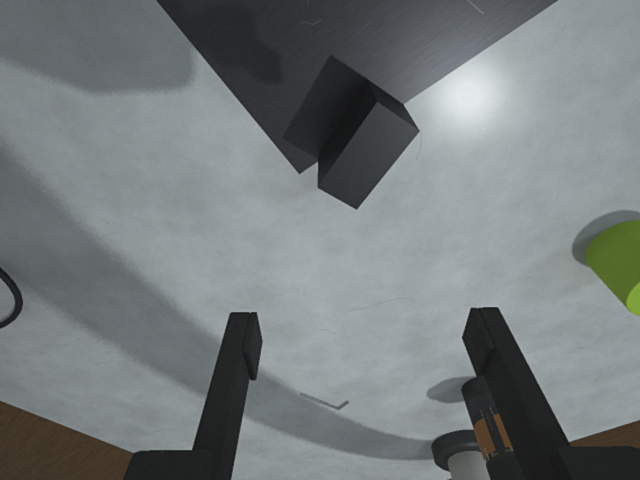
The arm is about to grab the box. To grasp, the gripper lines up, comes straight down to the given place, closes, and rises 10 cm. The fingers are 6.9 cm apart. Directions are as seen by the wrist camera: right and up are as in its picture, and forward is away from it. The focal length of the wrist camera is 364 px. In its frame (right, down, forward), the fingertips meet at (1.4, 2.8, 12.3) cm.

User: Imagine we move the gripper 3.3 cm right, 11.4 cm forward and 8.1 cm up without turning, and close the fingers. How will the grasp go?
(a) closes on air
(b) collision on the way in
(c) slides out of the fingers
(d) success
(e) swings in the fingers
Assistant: b

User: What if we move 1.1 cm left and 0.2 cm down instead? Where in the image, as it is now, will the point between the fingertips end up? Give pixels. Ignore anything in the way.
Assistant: (329, 331)

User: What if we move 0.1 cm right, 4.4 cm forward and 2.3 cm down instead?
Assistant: (353, 352)

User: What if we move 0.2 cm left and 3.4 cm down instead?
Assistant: (357, 424)

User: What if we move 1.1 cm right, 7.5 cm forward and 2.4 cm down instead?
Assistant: (365, 335)
